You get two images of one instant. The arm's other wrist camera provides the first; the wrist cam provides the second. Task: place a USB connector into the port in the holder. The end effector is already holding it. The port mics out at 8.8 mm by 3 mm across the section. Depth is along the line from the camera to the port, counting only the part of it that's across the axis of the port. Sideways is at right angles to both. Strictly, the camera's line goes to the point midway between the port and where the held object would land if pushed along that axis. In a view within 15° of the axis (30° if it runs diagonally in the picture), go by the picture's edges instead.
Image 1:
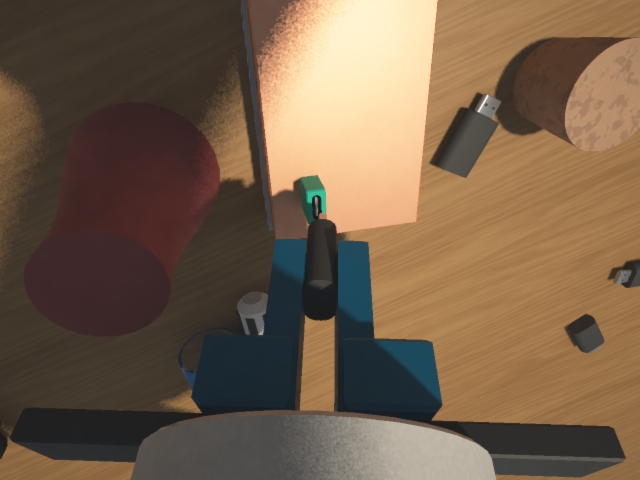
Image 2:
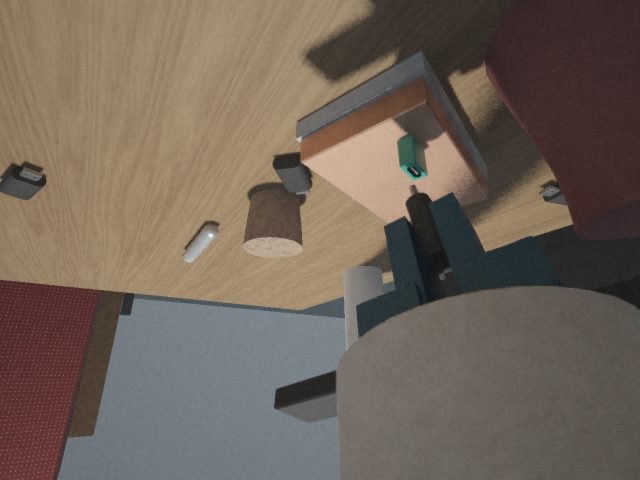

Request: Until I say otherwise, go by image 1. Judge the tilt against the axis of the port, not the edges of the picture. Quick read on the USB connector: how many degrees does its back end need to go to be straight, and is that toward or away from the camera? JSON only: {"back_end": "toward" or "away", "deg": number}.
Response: {"back_end": "toward", "deg": 4}
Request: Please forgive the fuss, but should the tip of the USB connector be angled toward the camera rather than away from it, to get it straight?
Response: No
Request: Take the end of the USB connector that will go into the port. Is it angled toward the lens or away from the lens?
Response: Toward the lens
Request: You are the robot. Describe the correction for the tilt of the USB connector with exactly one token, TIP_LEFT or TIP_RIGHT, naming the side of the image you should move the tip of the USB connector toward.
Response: TIP_LEFT
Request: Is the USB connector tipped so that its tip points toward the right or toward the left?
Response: Its tip points toward the right.
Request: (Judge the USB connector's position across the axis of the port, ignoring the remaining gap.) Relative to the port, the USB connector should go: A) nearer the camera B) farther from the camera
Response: A
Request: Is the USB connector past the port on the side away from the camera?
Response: Yes
